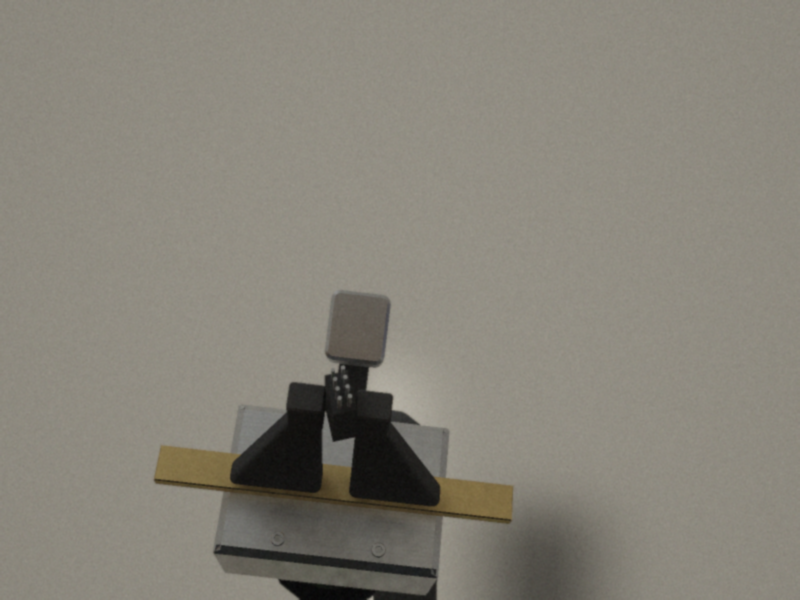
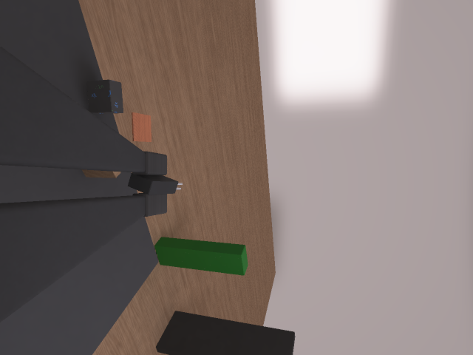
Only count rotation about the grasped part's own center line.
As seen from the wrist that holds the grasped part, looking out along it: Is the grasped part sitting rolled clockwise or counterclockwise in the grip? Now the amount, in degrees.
19.5° clockwise

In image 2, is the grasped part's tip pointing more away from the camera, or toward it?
Away

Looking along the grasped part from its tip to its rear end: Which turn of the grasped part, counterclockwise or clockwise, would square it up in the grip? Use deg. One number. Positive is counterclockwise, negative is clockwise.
-19.5

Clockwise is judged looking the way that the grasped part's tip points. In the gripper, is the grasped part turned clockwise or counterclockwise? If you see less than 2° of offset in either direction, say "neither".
Clockwise
